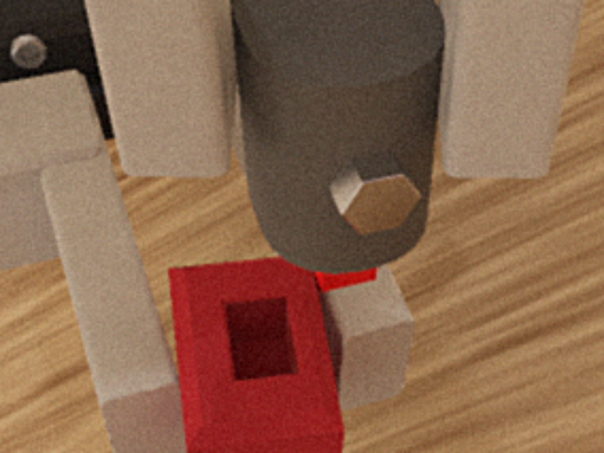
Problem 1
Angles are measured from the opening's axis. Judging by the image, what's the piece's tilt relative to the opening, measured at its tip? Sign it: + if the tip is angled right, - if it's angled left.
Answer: 3°

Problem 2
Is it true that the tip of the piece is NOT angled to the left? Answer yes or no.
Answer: yes

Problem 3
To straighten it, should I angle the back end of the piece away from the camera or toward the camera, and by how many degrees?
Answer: Toward the camera, 5 degrees

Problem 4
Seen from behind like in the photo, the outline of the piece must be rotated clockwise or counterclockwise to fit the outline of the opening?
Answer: clockwise

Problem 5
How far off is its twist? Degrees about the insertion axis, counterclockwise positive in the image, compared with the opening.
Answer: +7

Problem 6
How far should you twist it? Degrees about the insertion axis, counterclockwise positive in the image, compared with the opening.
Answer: -7

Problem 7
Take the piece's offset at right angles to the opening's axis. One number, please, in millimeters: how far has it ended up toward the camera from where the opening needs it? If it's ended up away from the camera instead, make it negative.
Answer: -5 mm

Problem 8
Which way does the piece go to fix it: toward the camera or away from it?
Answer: Toward the camera, 5 mm.

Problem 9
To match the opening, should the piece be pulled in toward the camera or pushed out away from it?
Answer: Pulled in

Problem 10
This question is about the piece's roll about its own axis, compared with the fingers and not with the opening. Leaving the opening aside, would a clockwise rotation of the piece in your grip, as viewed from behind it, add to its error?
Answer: No

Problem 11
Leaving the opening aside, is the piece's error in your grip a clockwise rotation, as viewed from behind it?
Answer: No

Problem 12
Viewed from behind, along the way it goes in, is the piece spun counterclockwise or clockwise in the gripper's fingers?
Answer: counterclockwise

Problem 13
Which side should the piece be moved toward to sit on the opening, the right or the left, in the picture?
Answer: left

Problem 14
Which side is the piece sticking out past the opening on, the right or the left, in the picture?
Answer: right
